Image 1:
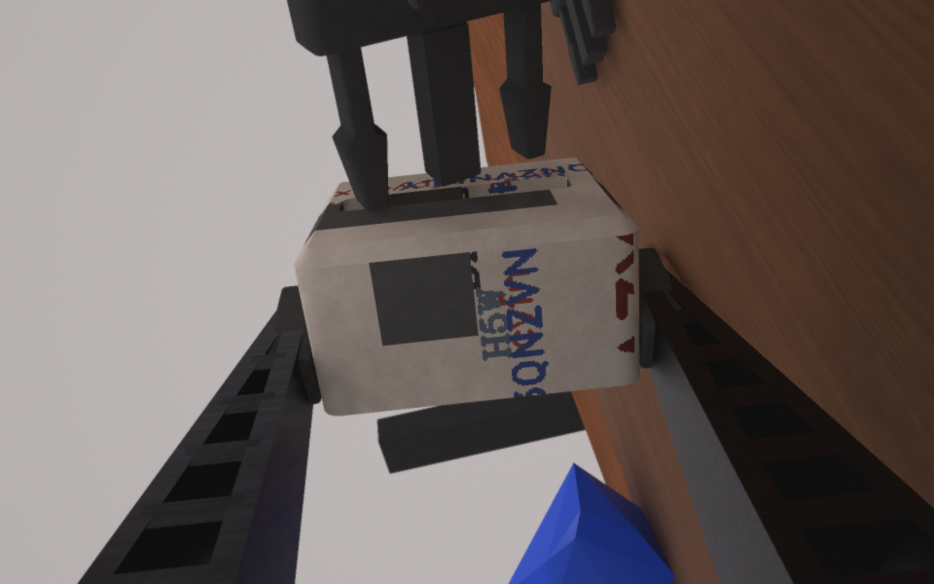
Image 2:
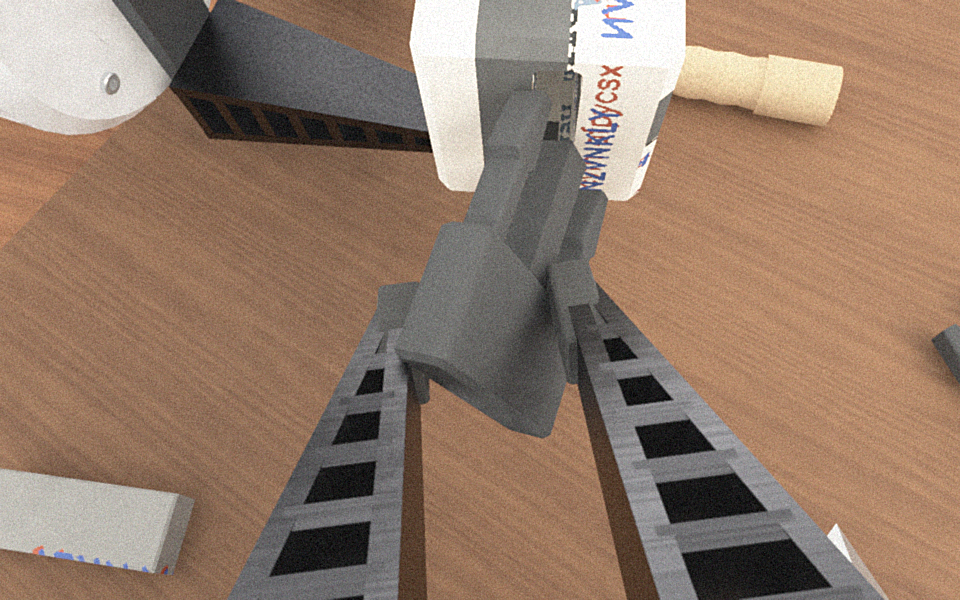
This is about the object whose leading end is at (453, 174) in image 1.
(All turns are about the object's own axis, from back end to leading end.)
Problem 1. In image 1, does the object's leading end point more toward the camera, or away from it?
Away
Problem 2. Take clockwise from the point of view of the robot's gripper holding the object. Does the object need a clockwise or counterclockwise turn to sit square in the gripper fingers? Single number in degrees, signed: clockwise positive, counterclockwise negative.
25
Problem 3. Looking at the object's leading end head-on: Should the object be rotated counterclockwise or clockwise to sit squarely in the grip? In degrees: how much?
25° counterclockwise
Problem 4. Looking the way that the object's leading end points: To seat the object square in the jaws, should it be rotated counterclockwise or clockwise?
Clockwise
